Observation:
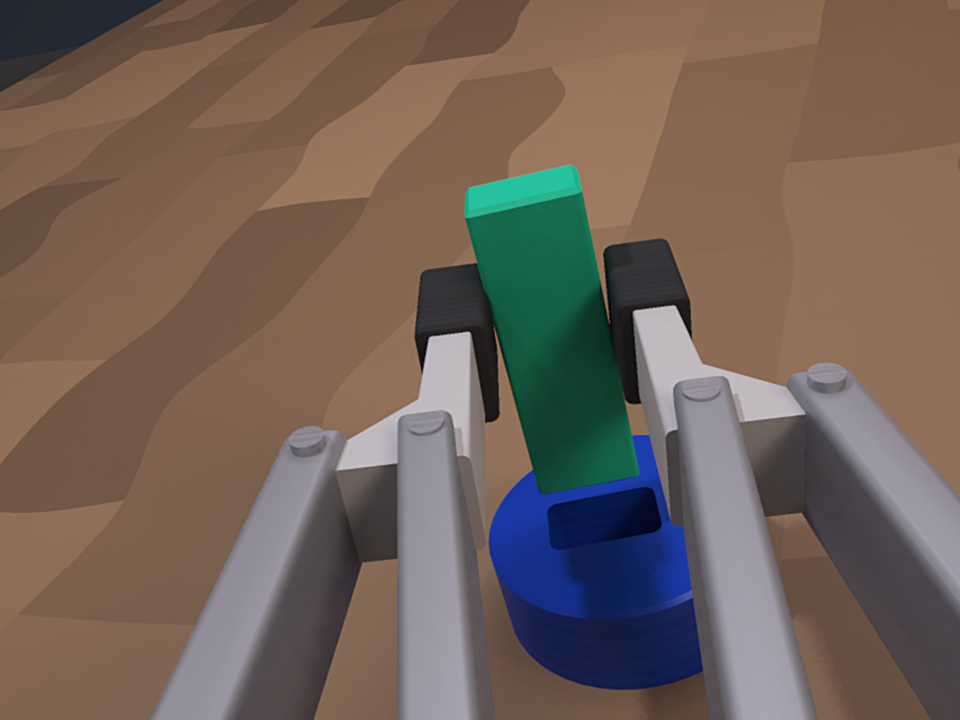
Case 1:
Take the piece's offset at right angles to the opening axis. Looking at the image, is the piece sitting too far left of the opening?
Yes
